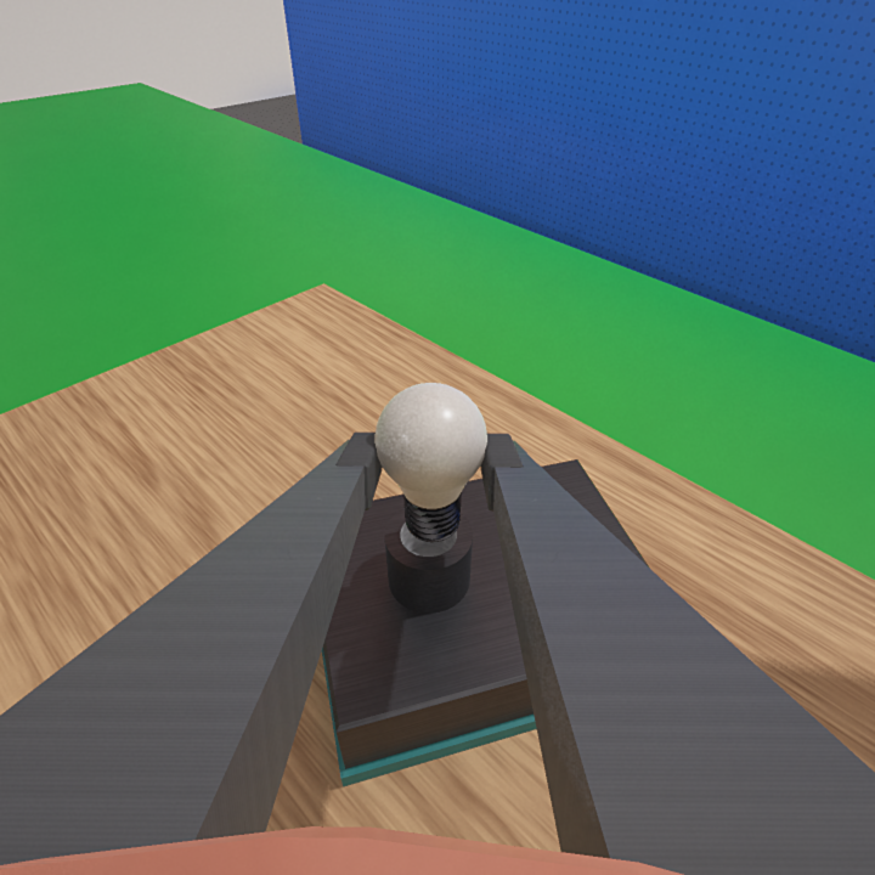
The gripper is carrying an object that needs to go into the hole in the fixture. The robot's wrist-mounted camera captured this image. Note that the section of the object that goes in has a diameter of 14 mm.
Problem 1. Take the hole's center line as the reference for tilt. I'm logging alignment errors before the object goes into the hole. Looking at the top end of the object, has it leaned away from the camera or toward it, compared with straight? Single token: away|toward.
toward

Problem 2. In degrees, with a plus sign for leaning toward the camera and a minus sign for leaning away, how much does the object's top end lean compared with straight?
+5°

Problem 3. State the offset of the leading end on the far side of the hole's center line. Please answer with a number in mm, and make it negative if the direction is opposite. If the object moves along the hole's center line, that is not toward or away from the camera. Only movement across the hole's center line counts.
-3.6

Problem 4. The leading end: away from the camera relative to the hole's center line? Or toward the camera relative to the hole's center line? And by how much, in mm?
toward, 3.6 mm

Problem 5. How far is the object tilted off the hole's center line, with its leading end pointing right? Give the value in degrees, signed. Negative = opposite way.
+1

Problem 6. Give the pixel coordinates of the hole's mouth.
(428, 534)

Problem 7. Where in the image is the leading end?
(432, 520)

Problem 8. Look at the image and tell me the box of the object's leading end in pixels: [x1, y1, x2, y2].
[406, 499, 459, 543]

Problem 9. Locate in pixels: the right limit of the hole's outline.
(457, 533)

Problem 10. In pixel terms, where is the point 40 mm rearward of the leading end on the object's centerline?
(430, 401)

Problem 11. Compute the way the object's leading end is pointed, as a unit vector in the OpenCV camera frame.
[0.00, 0.69, 0.73]

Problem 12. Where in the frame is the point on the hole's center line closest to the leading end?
(428, 510)

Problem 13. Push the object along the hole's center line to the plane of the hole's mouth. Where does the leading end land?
(432, 544)
